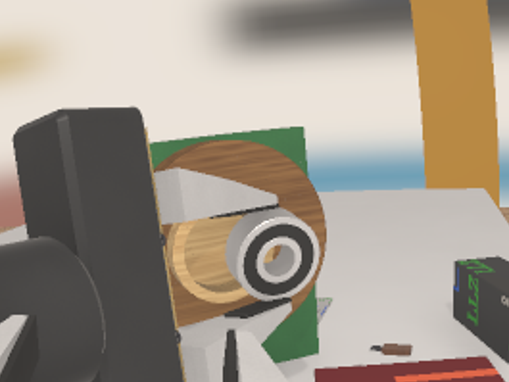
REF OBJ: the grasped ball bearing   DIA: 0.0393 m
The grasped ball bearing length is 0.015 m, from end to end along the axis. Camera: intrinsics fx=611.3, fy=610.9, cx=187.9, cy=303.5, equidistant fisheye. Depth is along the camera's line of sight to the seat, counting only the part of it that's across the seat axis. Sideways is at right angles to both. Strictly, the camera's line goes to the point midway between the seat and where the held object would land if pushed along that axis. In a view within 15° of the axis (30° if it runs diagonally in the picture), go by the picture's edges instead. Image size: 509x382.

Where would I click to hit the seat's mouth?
(225, 251)

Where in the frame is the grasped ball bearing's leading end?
(266, 248)

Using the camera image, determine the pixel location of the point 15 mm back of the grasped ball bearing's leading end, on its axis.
(279, 260)

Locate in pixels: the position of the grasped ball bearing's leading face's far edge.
(298, 264)

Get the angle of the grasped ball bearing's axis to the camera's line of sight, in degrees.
30.9°

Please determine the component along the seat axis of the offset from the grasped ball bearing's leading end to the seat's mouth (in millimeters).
12.4 mm

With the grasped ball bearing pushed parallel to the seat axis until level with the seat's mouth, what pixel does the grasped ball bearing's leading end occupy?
(256, 243)

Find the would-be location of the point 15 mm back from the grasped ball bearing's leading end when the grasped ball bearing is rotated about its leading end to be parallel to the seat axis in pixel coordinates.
(279, 254)

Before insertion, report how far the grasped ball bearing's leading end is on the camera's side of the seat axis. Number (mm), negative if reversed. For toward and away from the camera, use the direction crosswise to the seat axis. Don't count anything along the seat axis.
-12.2

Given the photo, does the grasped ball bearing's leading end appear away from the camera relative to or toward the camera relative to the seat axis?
Away

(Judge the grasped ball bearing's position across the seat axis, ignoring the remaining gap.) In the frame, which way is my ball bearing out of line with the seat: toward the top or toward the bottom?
top

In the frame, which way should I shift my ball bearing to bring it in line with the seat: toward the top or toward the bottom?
bottom
